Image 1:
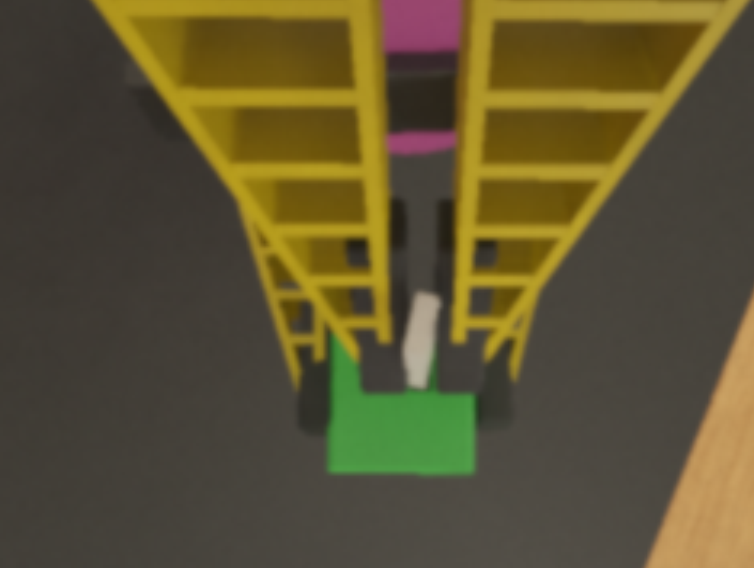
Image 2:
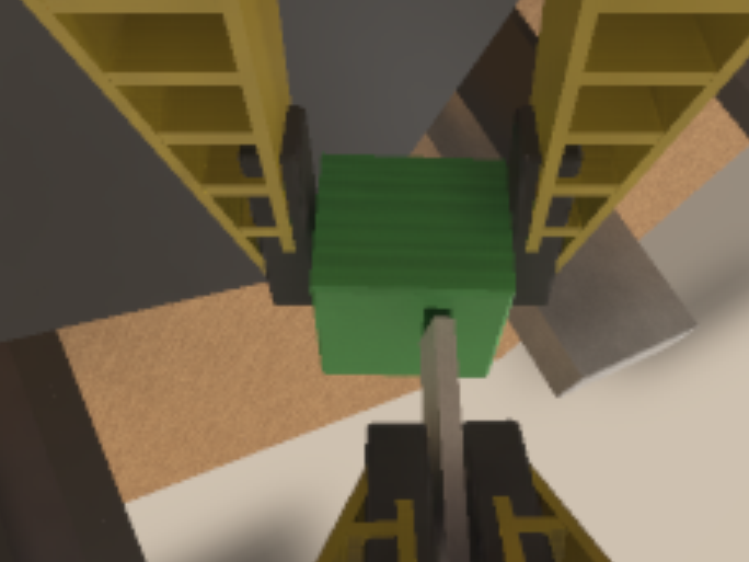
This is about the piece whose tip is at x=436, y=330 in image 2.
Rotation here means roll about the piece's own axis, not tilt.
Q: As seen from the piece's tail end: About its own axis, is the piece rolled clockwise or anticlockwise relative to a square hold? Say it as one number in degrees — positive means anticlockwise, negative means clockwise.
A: -13

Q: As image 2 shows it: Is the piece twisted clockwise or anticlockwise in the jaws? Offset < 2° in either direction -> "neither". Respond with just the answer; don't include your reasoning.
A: Clockwise

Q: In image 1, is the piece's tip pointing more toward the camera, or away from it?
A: Away
